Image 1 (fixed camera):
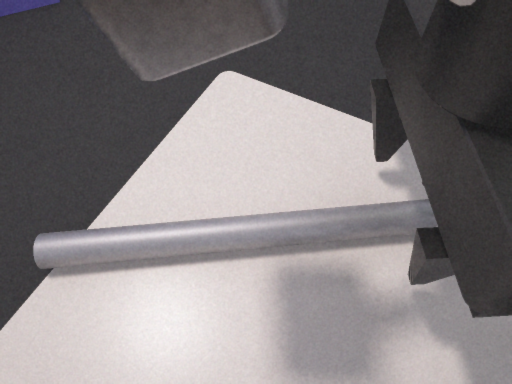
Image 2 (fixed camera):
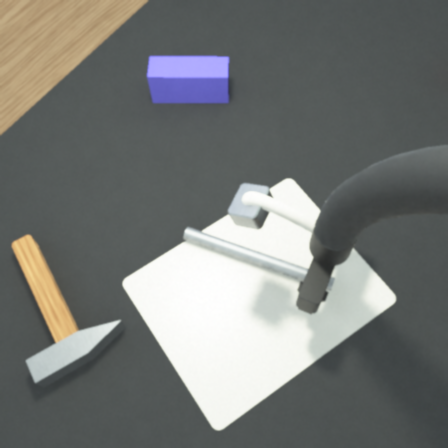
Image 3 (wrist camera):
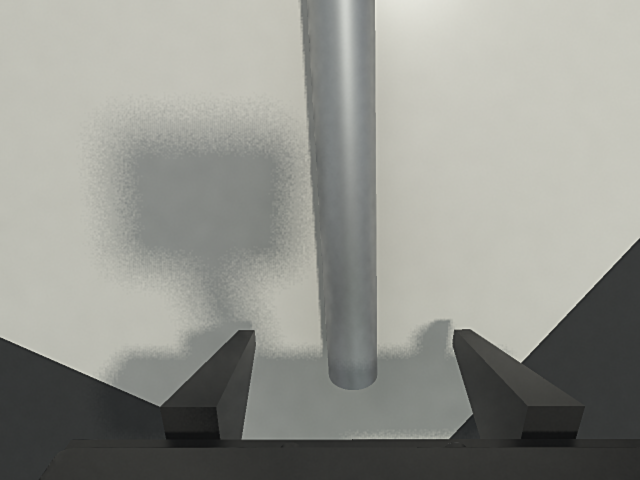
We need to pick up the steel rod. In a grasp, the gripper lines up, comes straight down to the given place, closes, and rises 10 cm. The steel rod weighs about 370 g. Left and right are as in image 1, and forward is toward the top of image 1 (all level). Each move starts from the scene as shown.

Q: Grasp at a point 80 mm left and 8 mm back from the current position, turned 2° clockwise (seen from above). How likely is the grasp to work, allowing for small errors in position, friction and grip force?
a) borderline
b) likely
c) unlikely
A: a

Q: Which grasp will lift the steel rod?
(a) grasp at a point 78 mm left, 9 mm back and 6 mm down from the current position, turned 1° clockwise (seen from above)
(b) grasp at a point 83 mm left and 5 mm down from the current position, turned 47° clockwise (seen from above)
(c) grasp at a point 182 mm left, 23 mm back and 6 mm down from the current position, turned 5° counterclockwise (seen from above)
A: (a)

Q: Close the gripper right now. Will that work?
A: No.

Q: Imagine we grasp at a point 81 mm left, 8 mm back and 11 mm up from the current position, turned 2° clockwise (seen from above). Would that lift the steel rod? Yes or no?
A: No

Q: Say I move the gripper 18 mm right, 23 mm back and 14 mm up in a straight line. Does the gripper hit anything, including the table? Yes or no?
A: No

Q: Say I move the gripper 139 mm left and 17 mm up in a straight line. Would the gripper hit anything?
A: No.

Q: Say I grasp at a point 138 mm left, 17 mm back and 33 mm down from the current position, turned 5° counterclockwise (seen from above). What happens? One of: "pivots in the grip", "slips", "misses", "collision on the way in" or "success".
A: collision on the way in

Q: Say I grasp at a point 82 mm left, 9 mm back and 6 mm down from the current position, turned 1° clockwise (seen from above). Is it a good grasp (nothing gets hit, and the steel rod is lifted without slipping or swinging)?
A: Yes.
